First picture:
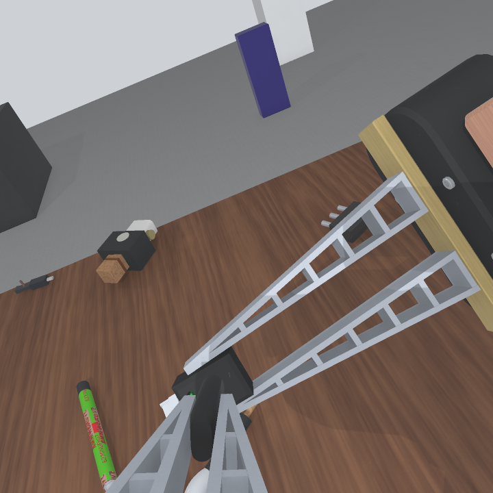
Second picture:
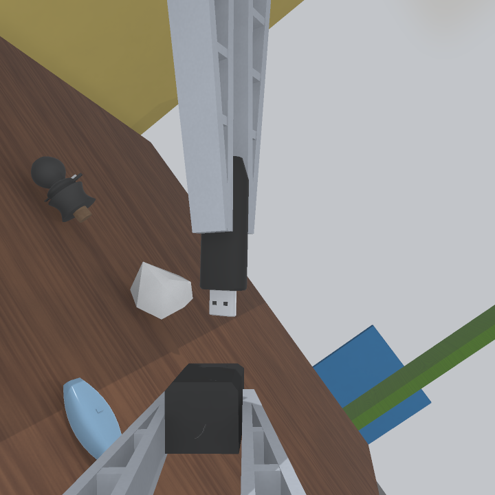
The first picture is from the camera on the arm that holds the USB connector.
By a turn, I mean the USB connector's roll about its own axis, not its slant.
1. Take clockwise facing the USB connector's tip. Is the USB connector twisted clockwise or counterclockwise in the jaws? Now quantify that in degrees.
0.0°
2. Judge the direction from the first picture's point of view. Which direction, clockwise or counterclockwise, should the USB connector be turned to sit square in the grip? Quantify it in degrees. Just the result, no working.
0.0°
